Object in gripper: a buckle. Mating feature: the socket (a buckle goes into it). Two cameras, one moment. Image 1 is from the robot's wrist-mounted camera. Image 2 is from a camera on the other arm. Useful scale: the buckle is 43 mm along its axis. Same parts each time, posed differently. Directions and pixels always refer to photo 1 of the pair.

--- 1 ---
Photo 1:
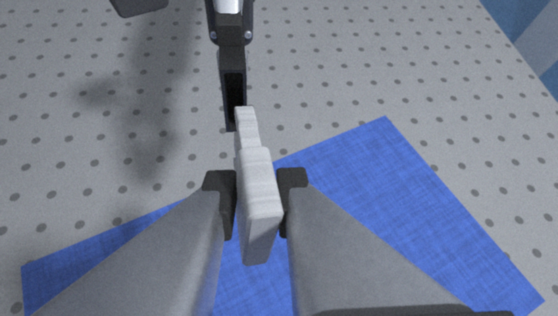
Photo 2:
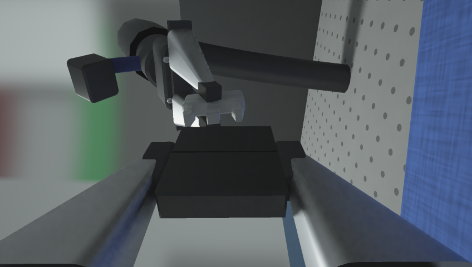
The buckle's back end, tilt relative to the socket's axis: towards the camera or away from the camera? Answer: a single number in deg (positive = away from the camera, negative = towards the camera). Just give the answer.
-3

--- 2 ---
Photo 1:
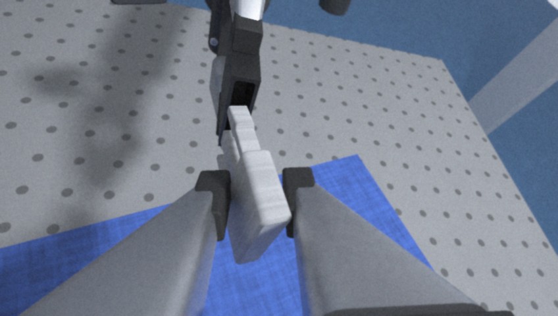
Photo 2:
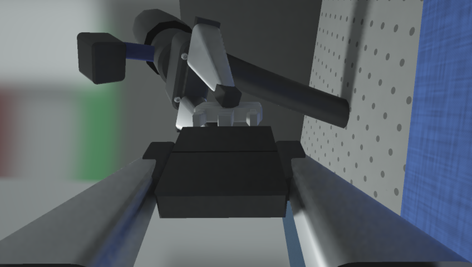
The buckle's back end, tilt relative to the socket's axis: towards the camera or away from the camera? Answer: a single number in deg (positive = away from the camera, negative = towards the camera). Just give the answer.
5
